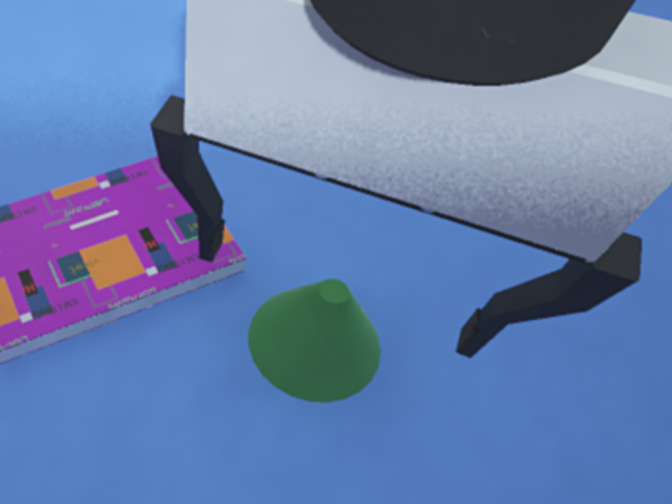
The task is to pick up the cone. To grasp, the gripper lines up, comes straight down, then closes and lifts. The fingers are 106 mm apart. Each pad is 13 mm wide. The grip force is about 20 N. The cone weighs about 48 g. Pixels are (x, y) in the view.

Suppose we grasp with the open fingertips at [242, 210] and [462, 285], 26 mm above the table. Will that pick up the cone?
No.
